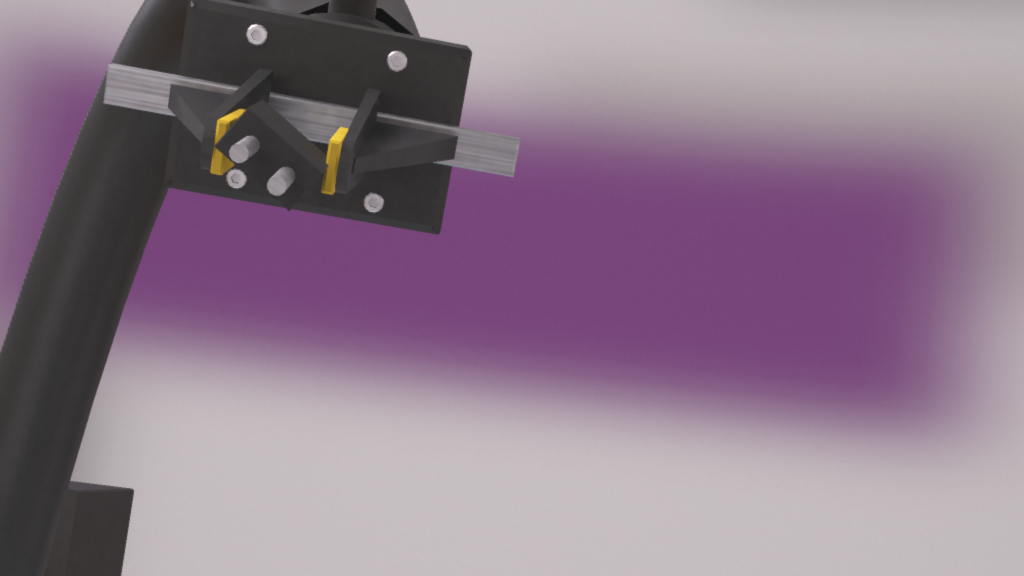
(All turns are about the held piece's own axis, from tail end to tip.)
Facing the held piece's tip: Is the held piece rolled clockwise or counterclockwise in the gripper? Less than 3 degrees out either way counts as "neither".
clockwise
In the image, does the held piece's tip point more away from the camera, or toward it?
toward
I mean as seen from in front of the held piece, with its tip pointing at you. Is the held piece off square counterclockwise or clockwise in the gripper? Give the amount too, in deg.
clockwise, 31.9 degrees
